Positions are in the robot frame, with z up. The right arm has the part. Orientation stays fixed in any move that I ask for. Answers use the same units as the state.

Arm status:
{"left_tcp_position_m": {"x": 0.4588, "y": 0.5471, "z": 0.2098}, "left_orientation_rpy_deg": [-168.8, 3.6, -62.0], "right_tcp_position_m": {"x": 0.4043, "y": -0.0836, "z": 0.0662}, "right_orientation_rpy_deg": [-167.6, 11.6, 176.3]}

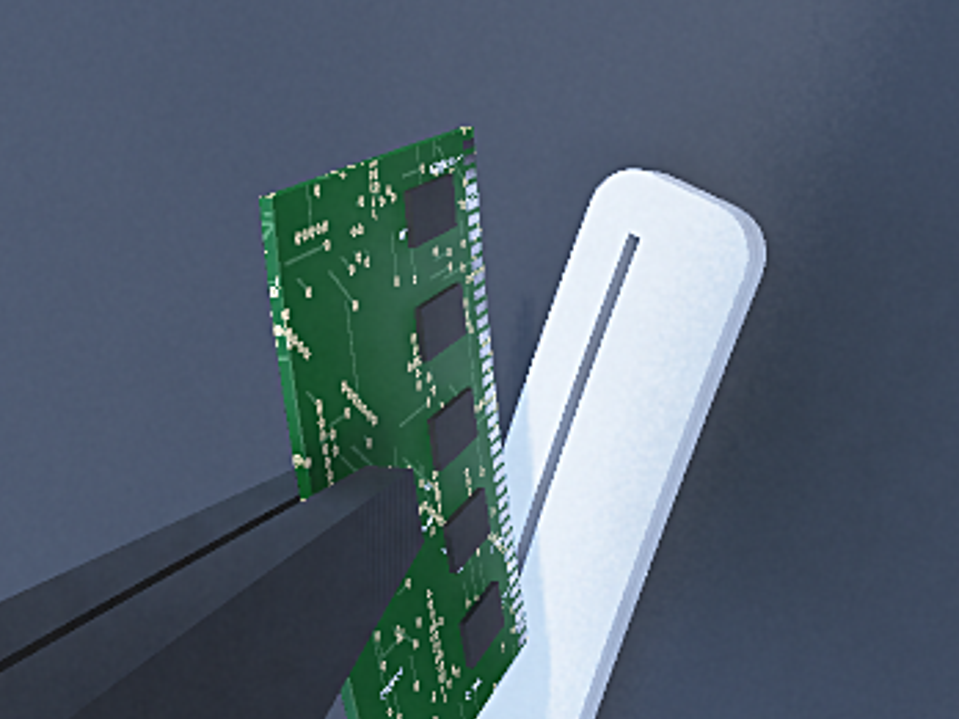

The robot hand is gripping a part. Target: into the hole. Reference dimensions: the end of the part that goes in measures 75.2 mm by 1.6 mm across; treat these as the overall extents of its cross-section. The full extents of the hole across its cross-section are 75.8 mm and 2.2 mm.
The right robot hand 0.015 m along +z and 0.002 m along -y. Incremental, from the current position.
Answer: {"x": 0.0000, "y": -0.0020, "z": 0.0150}
